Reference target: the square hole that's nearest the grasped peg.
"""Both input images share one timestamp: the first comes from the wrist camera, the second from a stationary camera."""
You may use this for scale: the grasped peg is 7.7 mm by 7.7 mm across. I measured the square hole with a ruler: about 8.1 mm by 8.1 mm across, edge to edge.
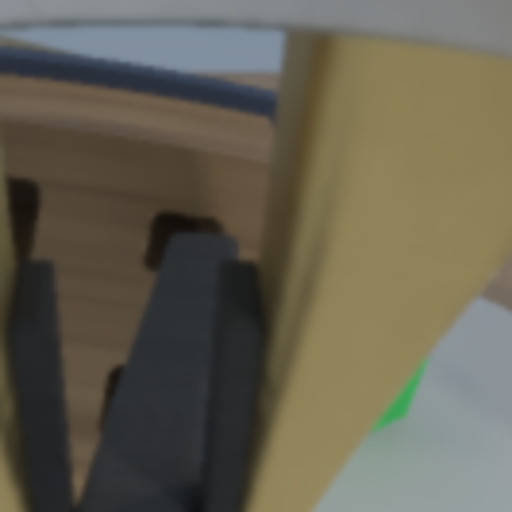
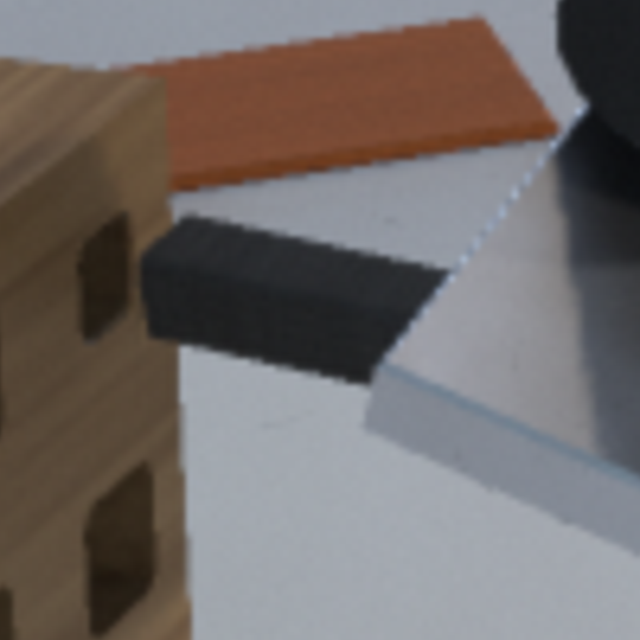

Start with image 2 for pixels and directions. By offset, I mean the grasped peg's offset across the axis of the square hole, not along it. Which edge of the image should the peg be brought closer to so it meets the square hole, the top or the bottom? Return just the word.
bottom
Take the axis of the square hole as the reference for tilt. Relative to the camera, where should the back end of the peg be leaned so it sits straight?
Away from the camera
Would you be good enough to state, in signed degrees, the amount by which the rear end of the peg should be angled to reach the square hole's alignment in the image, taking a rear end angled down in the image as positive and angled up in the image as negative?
-4°
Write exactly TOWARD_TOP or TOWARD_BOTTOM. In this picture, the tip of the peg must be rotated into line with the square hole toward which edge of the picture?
TOWARD_BOTTOM
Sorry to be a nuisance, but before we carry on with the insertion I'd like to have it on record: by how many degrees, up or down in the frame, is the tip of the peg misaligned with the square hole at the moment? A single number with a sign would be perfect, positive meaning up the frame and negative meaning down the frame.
+4°
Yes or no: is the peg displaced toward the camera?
No
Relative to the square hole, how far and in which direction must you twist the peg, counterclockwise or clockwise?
Twist it 11° clockwise.
